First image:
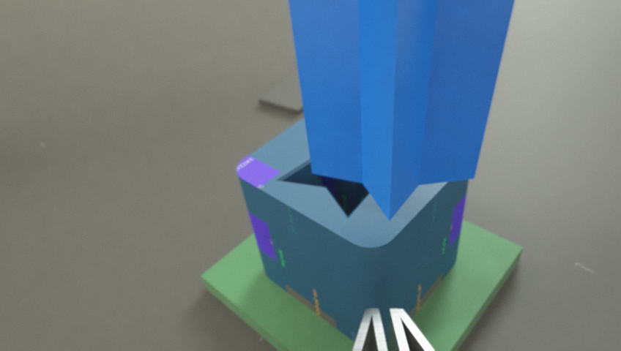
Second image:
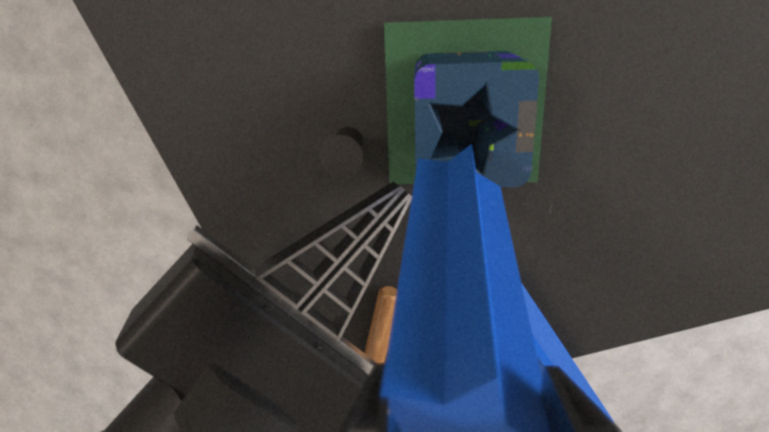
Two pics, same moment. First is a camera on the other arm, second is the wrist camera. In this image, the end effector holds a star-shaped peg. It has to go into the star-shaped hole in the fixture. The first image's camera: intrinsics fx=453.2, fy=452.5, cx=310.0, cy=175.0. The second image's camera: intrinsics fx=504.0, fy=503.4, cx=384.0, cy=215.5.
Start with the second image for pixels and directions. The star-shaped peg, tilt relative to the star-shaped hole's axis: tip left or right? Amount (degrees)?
4° right
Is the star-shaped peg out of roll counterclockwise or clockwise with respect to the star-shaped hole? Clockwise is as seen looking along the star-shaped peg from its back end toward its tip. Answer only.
Clockwise
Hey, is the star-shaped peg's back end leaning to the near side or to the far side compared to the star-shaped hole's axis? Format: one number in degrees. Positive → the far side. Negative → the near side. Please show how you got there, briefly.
Tip at (454, 184)
50 mm back along its center line: (455, 238)
If it were straight, that would be at (463, 230)
The difference has a component of 5.9 px to the far side
At about 2.45 px/mm, that's 5.9 / 2.45 = 2.4 mm
Its back end leans asin(2.4 / 50) = 3° that way, so its tip points to the near side
So: 3
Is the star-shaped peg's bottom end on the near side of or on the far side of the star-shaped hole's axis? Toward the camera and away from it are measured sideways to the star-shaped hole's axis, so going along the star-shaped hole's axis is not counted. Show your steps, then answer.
The second image: tip at (454, 184), star-shaped hole at (469, 131)
The first image: tip at (391, 158), star-shaped hole at (351, 164)
Let g be the gap along the axis, d the offset away from the second image's camera, and s the offset to the right in the second image
s ≈ -13.3 mm
In the second image it looks 19.6 mm out along the axis: 0.26 g + 0.96 d + 0.1 s = 19.6
In the first image it looks 0.9 mm out along the axis: 0.78 g - 0.26 d + 0.57 s = 0.9
Solving: g = 16.6 mm, d = 17.3 mm
So: Far side
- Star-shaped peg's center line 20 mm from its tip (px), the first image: (393, 94)
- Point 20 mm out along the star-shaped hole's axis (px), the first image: (347, 110)
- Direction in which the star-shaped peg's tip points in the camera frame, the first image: [0.10, 0.70, 0.71]
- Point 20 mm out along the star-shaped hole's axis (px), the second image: (473, 142)
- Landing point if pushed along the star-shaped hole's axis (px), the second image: (451, 173)
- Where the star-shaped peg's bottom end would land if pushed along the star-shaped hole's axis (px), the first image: (390, 204)
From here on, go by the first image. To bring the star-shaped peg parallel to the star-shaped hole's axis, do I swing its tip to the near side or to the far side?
Near side
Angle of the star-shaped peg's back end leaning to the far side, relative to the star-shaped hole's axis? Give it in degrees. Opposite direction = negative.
-5
